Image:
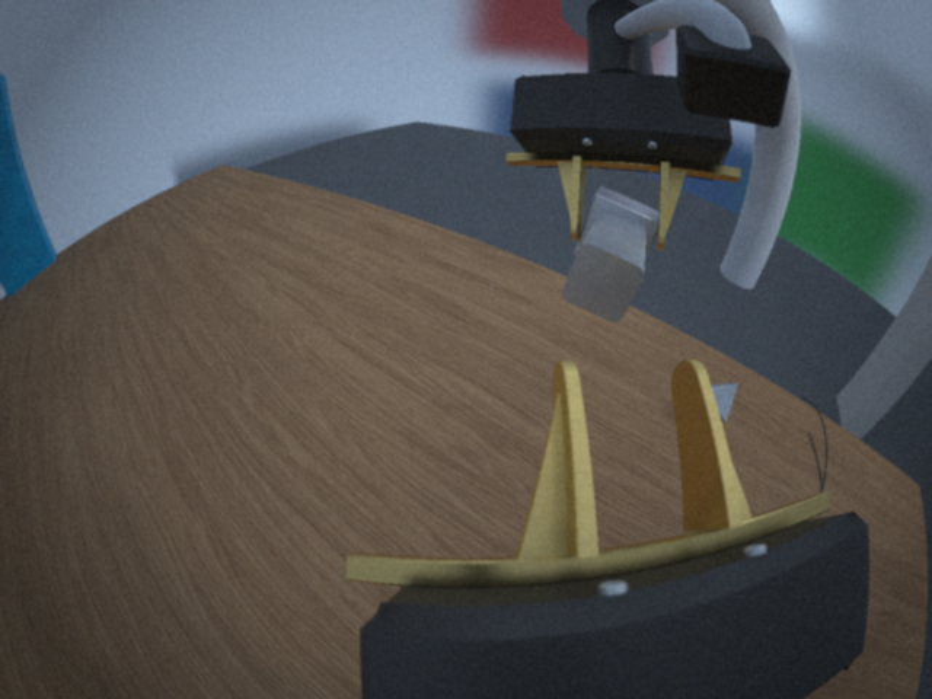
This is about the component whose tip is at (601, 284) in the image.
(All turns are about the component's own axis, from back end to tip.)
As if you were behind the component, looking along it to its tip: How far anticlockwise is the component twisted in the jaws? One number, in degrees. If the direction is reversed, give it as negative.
19
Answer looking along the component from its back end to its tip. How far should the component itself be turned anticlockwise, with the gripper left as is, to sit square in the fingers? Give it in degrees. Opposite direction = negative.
-19
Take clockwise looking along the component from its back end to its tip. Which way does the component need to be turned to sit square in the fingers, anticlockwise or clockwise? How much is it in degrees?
19° clockwise
